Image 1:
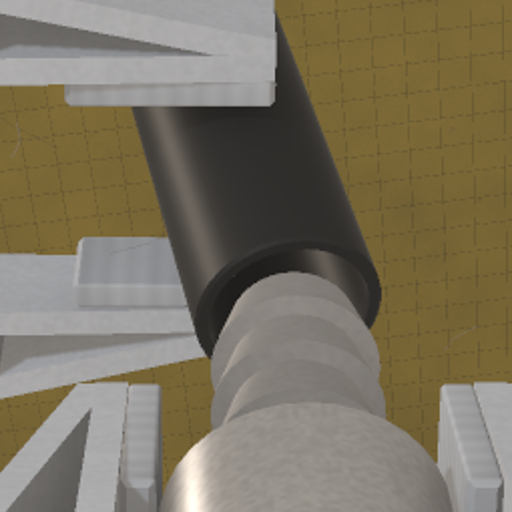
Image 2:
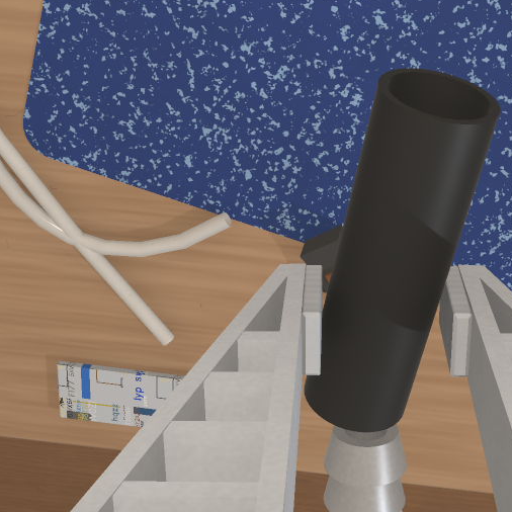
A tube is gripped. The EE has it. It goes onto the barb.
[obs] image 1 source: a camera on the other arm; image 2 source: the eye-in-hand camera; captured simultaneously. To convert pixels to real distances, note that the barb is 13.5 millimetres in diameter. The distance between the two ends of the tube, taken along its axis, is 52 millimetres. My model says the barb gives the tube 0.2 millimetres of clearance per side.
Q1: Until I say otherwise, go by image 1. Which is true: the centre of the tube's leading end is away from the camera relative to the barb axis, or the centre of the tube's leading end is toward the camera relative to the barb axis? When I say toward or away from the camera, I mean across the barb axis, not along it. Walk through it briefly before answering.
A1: Image 1: leading end at (289, 313), barb at (292, 328)
Image 2: leading end at (354, 398), barb at (365, 429)
Let g be the gap along the axis, d the offset away from image 1's camera, and s the offset to the right in image 1
s ≈ -0.2 mm
In image 1 it looks 1.3 mm out along the axis: 0.51 g - 0.86 d = 1.3
In image 2 it looks 4.9 mm out along the axis: 0.86 g + 0.02 d + 0.51 s = 4.9
Solving: g = 5.8 mm, d = 1.9 mm
Answer: Away
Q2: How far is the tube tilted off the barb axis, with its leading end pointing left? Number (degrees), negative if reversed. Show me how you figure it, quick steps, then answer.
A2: Leading end at (289, 313)
20 mm back along its center line: (241, 169)
If it were straight, that would be at (282, 203)
The difference has a component of 38.9 px left
At about 10.87 px/mm, that's 38.9 / 10.87 = 3.6 mm
Its back end leans asin(3.6 / 20) = 10° that way, so its leading end points right
Answer: -10
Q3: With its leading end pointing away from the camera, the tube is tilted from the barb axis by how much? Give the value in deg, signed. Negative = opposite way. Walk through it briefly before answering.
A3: Leading end at (289, 313)
20 mm back along its center line: (241, 169)
If it were straight, that would be at (282, 203)
The difference has a component of 41.0 px toward the camera
At about 9.79 px/mm, that's 41.0 / 9.79 = 4.2 mm
Its back end leans asin(4.2 / 20) = 12° that way, so its leading end points away from the camera
Answer: +12
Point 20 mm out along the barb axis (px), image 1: (285, 214)
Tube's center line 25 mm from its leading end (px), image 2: (390, 267)
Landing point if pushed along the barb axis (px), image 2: (353, 429)
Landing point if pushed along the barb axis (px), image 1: (291, 348)
